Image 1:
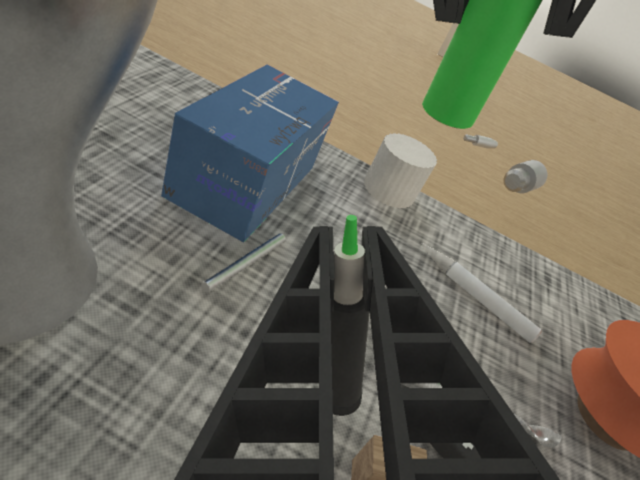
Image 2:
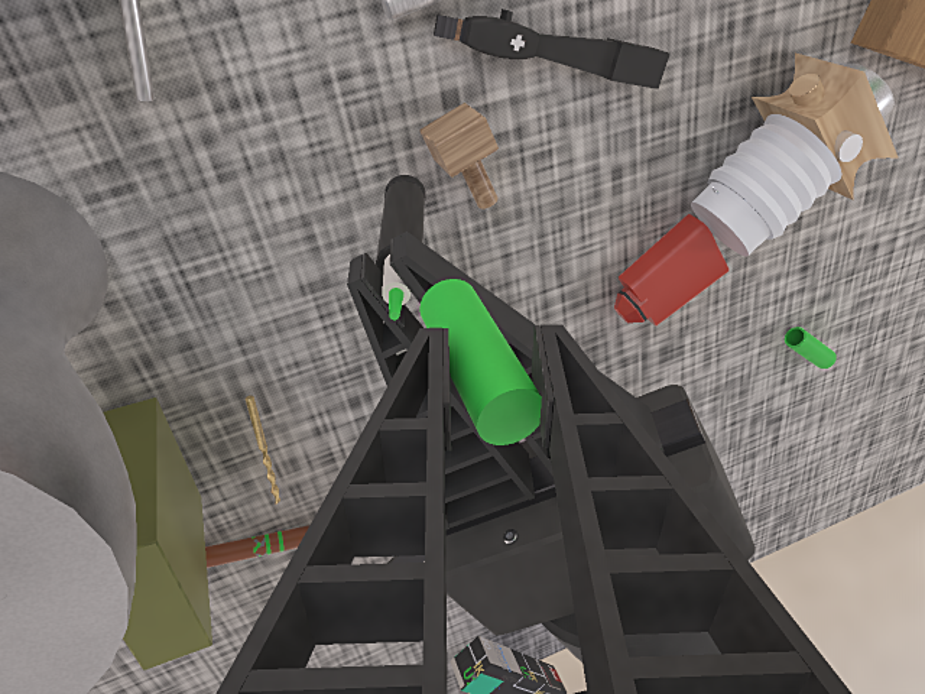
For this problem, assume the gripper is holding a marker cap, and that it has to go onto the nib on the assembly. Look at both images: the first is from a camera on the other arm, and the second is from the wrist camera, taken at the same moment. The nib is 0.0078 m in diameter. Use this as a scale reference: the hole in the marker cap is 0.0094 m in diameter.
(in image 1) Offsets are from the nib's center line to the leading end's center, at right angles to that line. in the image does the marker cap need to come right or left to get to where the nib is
left
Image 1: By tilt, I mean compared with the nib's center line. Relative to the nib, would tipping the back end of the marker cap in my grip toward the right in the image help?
No
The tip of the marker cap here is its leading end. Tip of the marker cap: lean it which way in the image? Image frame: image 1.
Right
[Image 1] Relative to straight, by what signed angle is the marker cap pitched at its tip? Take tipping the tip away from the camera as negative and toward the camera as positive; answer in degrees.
-4°
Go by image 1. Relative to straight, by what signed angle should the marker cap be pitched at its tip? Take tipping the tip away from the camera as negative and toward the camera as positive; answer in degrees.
+4°
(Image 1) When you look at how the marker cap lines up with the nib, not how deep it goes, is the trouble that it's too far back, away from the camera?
Yes
